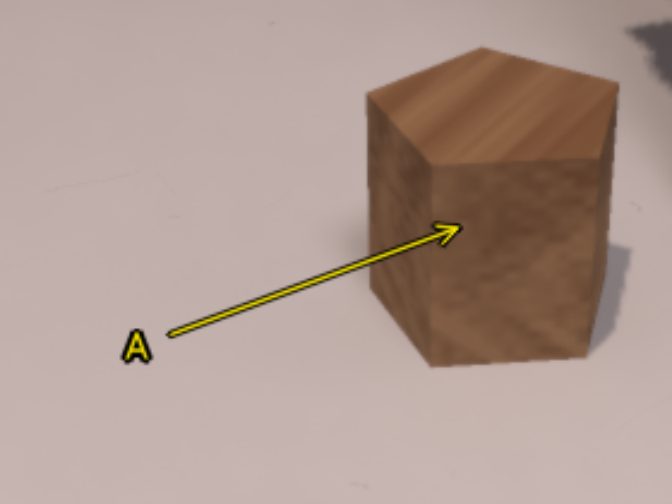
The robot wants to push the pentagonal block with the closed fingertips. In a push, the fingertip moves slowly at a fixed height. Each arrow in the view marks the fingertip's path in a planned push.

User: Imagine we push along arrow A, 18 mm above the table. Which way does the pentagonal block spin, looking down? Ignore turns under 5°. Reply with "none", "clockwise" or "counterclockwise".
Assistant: none
